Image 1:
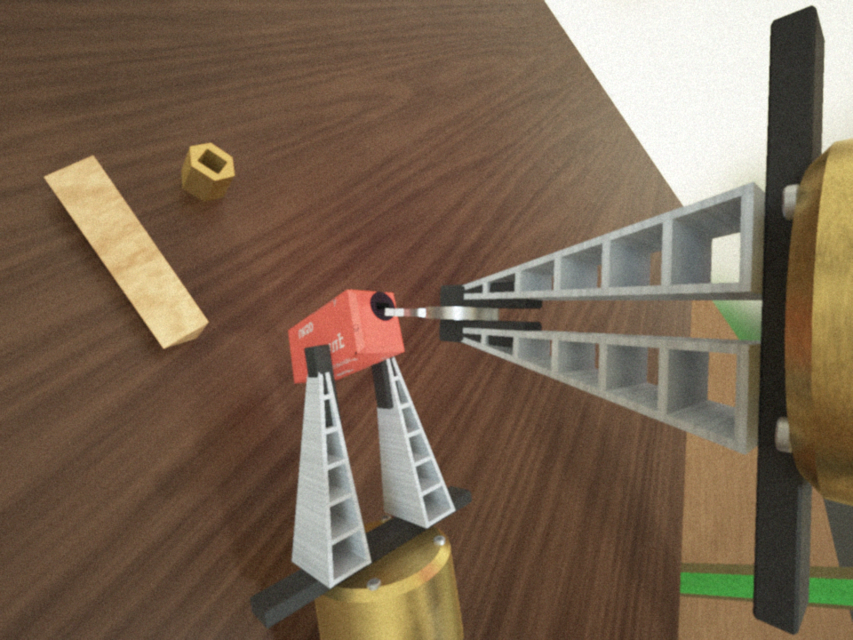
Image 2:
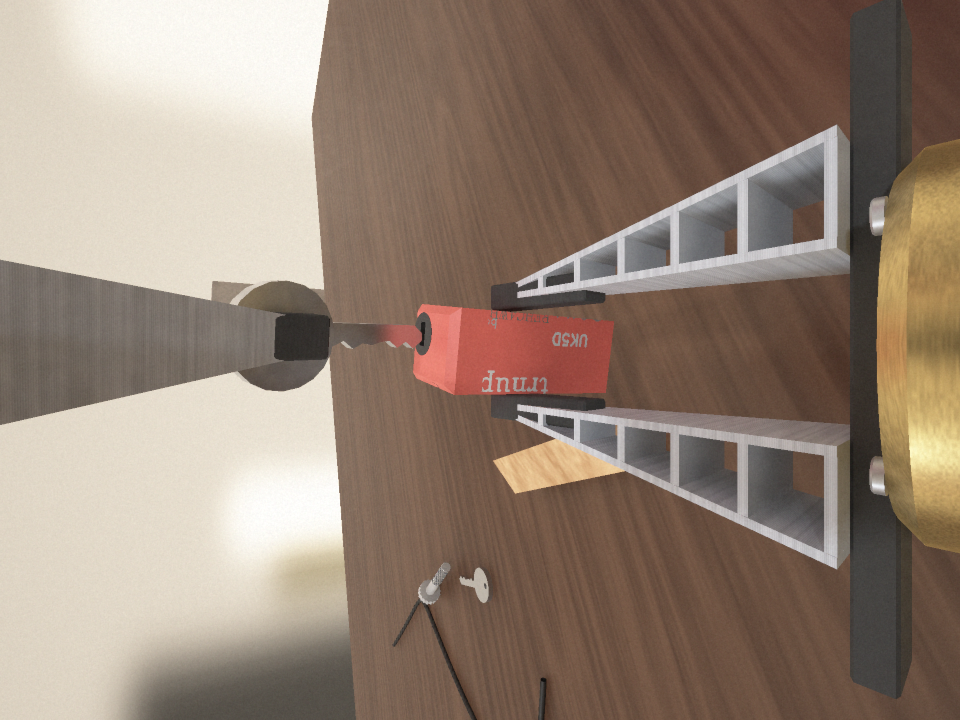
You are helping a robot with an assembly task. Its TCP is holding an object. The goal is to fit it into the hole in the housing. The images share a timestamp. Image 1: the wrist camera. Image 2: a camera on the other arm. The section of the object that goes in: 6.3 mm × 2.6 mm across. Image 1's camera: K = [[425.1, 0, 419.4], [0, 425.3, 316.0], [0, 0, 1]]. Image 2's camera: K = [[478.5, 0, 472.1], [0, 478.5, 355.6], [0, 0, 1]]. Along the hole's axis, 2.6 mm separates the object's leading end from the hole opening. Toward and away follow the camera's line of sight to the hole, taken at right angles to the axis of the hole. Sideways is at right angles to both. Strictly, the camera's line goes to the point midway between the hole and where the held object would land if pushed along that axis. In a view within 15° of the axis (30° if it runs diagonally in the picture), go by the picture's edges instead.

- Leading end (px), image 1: (387, 312)
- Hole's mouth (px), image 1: (382, 306)
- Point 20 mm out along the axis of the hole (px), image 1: (414, 287)
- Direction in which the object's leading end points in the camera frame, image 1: [-0.66, -0.02, 0.75]
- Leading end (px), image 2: (418, 336)
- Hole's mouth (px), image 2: (422, 333)
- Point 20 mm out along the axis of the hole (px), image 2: (352, 329)
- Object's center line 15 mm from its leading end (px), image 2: (374, 336)
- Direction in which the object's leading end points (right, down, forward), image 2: [0.66, -0.03, 0.75]
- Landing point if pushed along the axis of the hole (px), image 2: (427, 337)
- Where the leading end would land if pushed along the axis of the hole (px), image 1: (383, 314)

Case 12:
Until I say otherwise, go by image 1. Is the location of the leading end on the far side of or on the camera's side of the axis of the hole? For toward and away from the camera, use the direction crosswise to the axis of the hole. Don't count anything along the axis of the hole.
Camera's side

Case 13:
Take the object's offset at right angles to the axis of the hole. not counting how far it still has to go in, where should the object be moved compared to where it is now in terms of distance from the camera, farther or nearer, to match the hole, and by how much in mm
farther, 2.0 mm

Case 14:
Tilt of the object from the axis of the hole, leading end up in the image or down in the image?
Up

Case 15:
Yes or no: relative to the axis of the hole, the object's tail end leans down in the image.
Yes

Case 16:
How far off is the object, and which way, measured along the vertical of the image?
2.8 mm toward the bottom

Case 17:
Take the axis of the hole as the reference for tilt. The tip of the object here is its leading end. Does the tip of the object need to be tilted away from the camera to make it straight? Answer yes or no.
no

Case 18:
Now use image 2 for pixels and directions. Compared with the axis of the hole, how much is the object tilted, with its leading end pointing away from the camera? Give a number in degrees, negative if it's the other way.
19

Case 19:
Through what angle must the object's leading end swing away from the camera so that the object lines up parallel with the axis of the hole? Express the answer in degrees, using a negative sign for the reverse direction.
-19

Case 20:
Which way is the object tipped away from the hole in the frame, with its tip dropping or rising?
rising

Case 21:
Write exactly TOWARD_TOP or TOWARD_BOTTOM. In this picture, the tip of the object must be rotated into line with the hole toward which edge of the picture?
TOWARD_BOTTOM
